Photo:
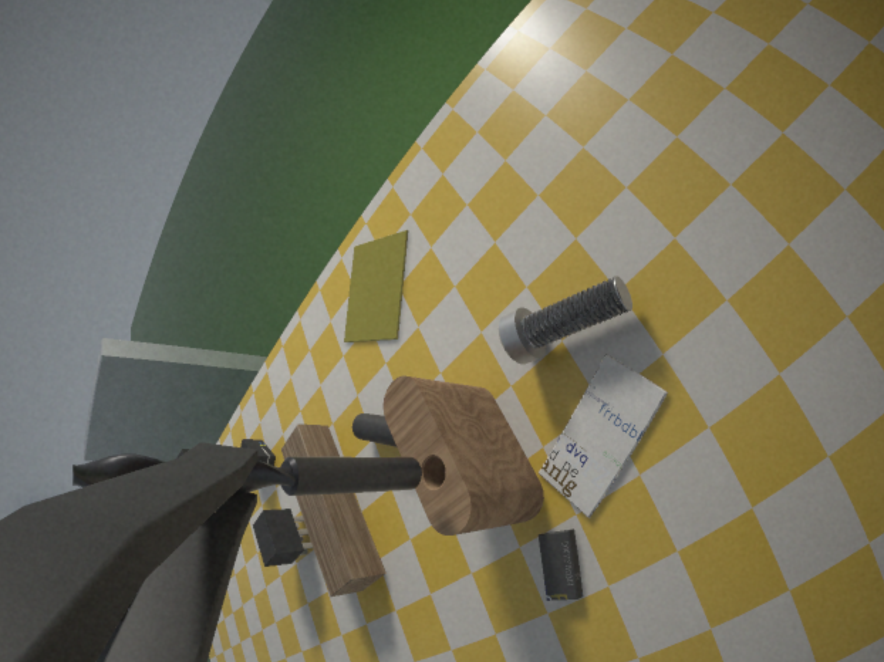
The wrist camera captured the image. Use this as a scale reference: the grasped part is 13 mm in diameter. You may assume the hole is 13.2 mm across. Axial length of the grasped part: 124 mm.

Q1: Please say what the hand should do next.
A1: It's lined up and straight, so push it straight in.
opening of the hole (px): [432, 472]
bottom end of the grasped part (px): [413, 473]
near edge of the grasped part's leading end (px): [421, 473]
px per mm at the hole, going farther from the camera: 1.7
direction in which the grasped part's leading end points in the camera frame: [0.78, 0.05, 0.62]
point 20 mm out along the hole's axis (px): [396, 473]
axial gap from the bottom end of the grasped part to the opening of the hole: 11 mm
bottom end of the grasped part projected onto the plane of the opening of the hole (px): [432, 472]
